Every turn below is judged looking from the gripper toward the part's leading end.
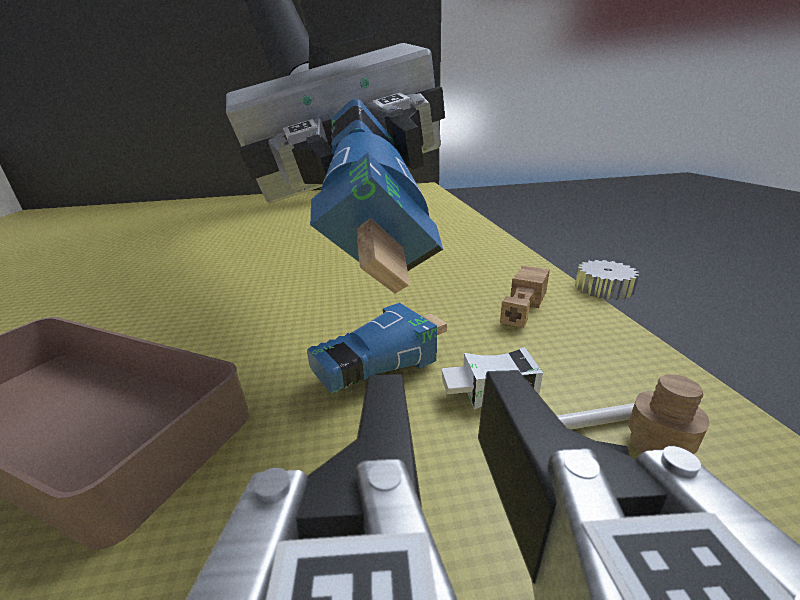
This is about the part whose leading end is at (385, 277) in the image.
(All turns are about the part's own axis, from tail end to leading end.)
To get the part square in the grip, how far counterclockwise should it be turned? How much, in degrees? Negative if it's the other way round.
+31
